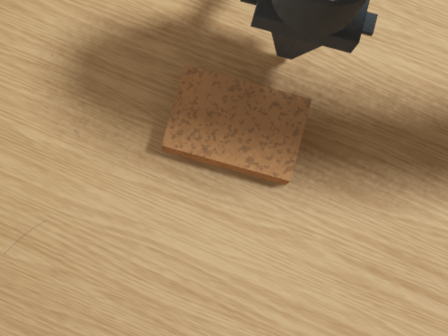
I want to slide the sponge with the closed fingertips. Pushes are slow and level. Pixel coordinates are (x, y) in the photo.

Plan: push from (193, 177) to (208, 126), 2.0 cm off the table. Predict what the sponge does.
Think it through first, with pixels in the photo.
In the photo, it goes mostly up.
The center of mass is at (235, 125).
The push's line passes left of the center of mass.
Pushing up, left of the center of mass, turns it clockwise.
Answer: It slides, and turns clockwise by about 15° (seen from above).
